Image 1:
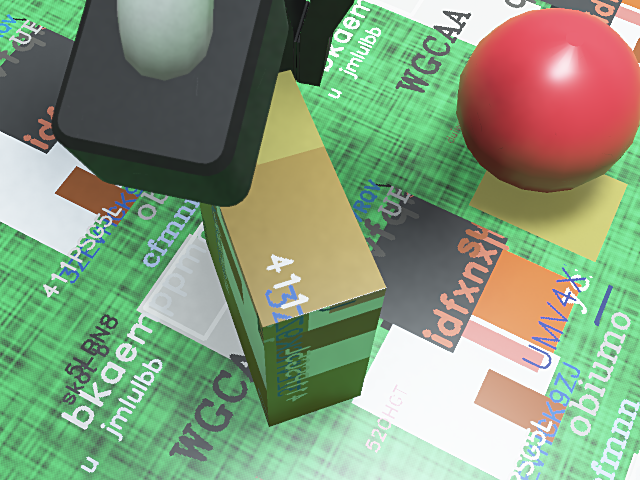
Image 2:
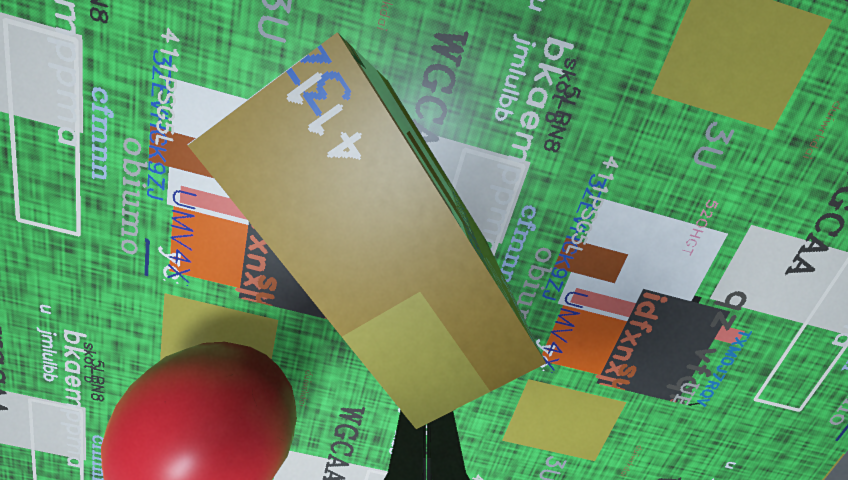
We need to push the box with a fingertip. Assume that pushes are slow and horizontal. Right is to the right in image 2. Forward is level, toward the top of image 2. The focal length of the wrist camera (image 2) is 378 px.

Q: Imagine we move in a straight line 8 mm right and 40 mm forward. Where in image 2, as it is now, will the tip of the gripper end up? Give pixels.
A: (456, 314)

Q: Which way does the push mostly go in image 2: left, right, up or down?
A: up

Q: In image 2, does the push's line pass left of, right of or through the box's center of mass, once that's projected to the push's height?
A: Right of it

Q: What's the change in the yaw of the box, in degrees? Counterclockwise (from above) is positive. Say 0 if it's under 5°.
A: 11
